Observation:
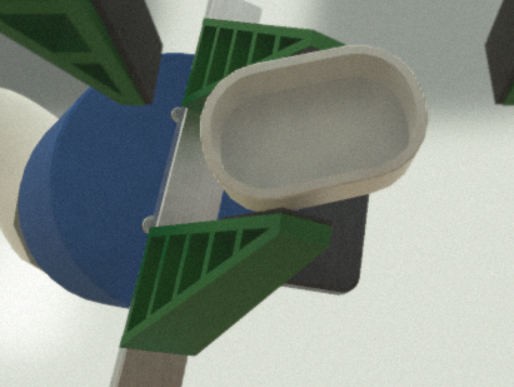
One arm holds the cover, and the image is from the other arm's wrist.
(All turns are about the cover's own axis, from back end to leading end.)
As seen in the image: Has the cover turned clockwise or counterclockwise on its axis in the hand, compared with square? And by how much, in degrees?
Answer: Counterclockwise, 21°
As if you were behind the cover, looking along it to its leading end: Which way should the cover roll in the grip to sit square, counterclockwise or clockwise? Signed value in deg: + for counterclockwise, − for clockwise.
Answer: 21
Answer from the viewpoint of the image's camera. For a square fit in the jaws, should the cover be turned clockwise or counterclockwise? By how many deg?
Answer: Clockwise, 21°
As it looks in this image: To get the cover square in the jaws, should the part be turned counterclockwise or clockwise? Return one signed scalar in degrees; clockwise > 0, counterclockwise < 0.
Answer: 21
